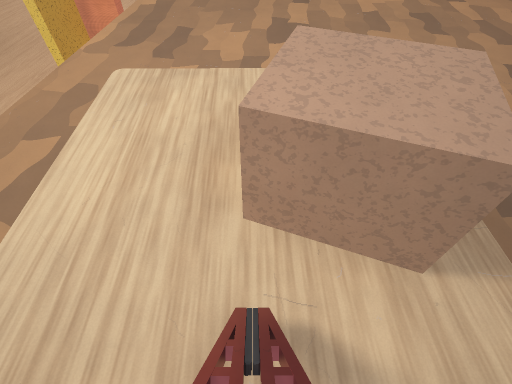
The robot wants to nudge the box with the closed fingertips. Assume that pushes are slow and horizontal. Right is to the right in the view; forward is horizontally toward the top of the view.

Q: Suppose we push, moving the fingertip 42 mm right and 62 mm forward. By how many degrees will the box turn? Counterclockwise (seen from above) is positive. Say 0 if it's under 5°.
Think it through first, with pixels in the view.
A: The push goes from (252, 312) to (331, 192).
In the view, it goes mostly up.
The center of mass is at (355, 141). Projected to the push's height, it's at (345, 169).
The push's line passes through the center of mass.
Pushing up, through the center of mass, slides it with almost no turn.
Answer: 0

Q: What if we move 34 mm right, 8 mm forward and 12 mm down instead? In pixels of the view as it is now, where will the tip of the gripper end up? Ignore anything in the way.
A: (328, 301)

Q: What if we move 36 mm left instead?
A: (159, 312)

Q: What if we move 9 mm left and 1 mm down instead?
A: (228, 313)
